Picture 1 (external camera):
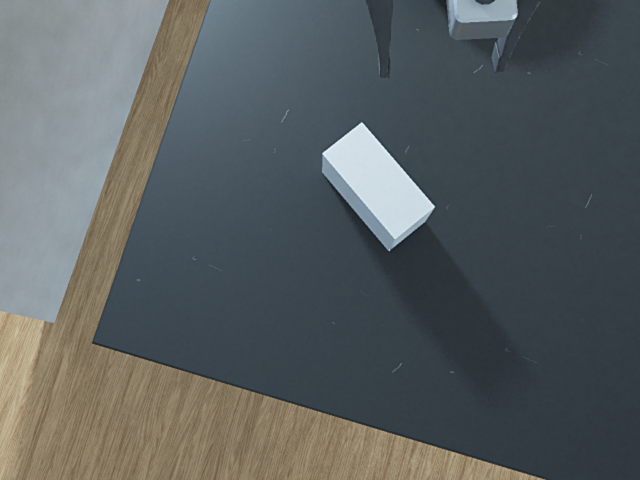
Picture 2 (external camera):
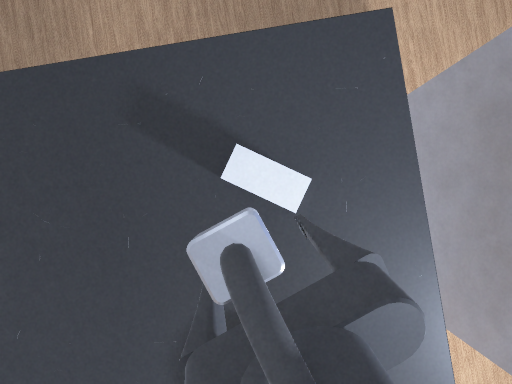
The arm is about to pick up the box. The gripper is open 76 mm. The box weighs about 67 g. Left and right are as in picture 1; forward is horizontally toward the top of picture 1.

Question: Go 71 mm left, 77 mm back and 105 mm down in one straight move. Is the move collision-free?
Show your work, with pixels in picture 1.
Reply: Path of the gripper's tip: [440, 68] to [339, 204]
Height above the table: 184 mm to 79 mm
Nothing is in the way.
Answer: Yes
